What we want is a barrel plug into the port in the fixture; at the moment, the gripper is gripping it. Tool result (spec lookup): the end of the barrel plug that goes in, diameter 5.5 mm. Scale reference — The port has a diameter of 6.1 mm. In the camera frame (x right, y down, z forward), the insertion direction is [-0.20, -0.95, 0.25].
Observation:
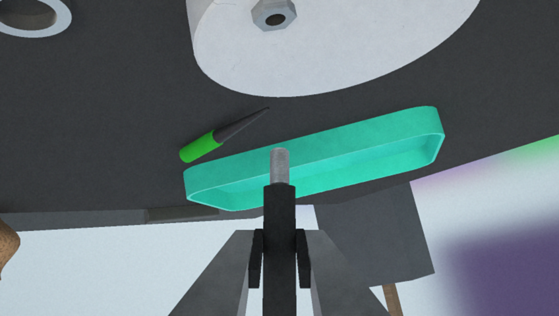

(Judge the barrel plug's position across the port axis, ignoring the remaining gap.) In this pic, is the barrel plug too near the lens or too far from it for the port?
Too far
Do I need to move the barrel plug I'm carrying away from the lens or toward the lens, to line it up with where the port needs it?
I need to move it toward the lens.
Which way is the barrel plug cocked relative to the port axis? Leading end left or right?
right
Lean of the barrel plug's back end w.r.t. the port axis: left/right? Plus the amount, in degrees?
11° left
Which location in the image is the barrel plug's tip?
[279, 149]
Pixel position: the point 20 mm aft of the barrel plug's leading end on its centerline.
[279, 219]
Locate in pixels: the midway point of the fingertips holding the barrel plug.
[279, 236]
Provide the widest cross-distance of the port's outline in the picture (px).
21
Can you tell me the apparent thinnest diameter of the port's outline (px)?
11
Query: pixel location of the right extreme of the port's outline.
[285, 17]
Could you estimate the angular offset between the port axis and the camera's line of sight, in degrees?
58
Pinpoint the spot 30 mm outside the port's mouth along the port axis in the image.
[296, 114]
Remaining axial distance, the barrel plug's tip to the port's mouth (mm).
36.6 mm
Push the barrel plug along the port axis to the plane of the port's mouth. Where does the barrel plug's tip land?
[256, 36]
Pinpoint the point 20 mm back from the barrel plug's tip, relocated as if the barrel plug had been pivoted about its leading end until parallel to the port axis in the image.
[293, 217]
